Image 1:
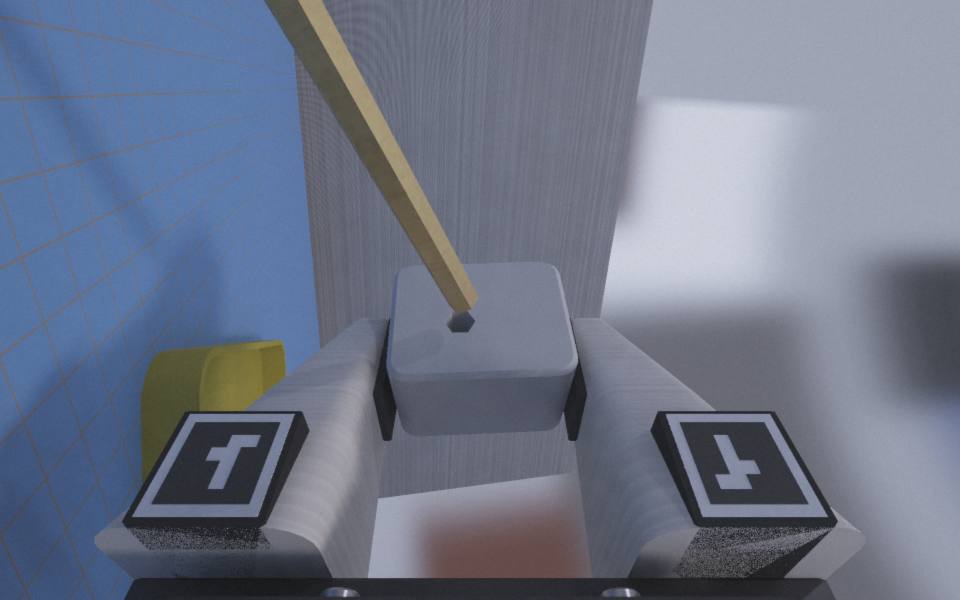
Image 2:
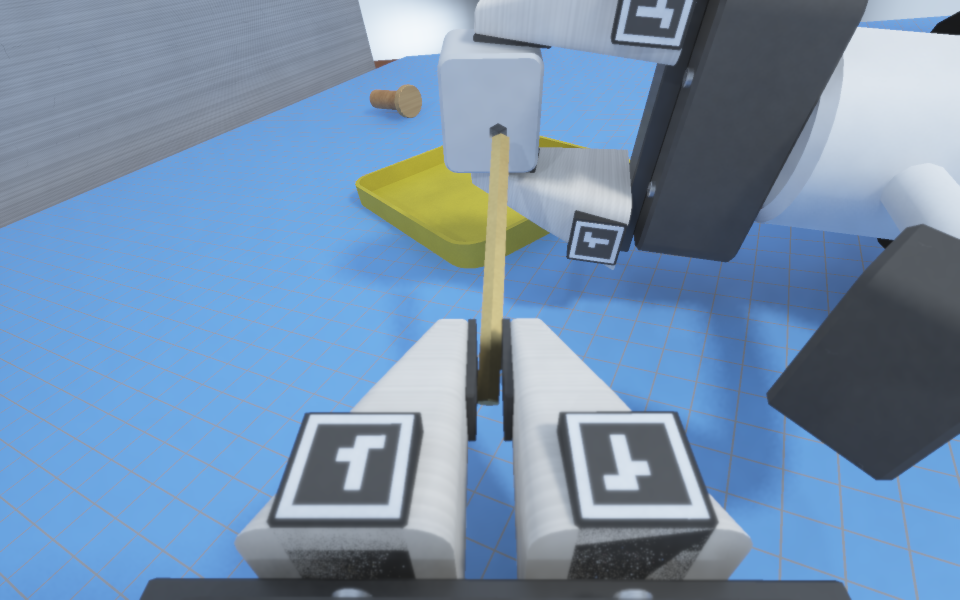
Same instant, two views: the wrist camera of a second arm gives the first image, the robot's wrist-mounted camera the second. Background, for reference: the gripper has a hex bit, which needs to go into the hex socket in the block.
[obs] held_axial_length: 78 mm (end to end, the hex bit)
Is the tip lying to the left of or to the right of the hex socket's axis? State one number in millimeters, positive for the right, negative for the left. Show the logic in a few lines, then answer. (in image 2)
Tip at [500, 139], hex socket at [498, 132]
Gap along the axis ≈ 6.7 mm
Pushed straight in, it lands at [500, 129]
Its miss has a component of 2.6 px to the right
Scale that way ≈ 3.29 px/mm
Offset = 2.6 / 3.29 = 0.8 mm
So: 0.8
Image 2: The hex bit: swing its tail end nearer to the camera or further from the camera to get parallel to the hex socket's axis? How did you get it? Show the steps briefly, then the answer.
If it were straight, the hex bit would be seen about 26° from end-on
It's seen about 46° from end-on
Its tail end leans 46 - 26 = 20° further from the camera, so its tip points nearer to the camera
So: nearer
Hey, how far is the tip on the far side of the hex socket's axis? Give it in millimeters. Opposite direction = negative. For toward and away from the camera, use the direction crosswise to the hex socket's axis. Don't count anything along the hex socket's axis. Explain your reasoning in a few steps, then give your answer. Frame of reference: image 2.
Image 2: tip at [500, 139], hex socket at [498, 132]
Image 1: tip at [464, 302], hex socket at [459, 321]
Let g be the gap along the axis, d the offset away from image 2's camera, and s the offset to the right in image 2
s ≈ 0.8 mm
In image 2 it looks 2.0 mm out along the axis: 0.43 g + 0.9 d - 0.01 s = 2.0
In image 1 it looks 3.6 mm out along the axis: 0.62 g - 0.02 d - 0.79 s = 3.6
Solving: g = 6.8 mm, d = -1.0 mm
So: -1.0
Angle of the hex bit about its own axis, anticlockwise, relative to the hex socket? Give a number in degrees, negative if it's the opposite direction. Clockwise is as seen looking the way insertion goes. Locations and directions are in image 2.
0
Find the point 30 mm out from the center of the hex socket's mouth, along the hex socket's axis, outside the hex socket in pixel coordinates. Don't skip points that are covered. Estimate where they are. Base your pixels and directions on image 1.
[455, 199]
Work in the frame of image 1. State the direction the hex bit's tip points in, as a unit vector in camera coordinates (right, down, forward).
[0.34, 0.63, 0.70]
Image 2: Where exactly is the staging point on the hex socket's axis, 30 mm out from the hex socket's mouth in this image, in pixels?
[498, 184]
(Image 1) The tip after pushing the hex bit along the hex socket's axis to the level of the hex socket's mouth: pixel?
[465, 324]
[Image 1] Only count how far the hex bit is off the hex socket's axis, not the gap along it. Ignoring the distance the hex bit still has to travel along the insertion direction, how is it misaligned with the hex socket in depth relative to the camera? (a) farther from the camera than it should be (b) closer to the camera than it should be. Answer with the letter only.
b
